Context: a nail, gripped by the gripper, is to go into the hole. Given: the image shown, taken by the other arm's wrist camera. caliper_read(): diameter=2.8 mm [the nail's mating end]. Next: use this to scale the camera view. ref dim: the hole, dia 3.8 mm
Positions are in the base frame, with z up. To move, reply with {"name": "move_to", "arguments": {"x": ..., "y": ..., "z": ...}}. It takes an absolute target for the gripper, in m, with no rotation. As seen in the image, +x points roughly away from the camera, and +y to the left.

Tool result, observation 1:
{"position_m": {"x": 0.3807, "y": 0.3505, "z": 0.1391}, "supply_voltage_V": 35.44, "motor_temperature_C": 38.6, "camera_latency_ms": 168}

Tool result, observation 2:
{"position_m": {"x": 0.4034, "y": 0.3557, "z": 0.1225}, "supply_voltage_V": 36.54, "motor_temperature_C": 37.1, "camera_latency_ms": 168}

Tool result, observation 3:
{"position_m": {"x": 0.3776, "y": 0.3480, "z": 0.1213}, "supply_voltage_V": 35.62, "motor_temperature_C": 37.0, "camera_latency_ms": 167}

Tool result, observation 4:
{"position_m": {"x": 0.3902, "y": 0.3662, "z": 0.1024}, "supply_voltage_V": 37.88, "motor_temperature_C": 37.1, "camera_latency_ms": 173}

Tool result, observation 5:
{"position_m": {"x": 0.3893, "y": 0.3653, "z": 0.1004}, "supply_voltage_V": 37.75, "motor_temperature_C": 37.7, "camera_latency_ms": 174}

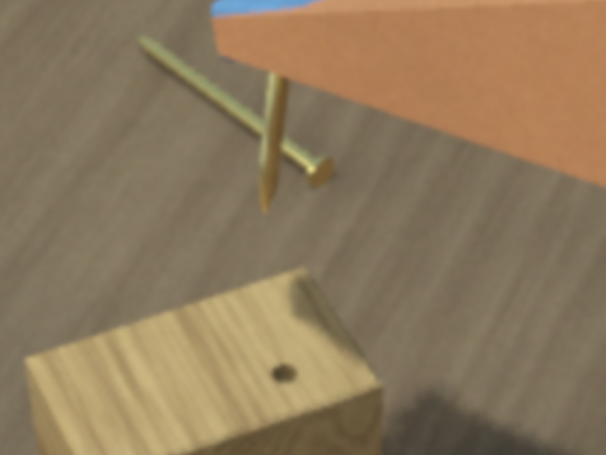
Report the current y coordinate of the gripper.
0.3653 m
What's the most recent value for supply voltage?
37.75 V
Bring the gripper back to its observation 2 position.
{"name": "move_to", "arguments": {"x": 0.4034, "y": 0.3557, "z": 0.1225}}
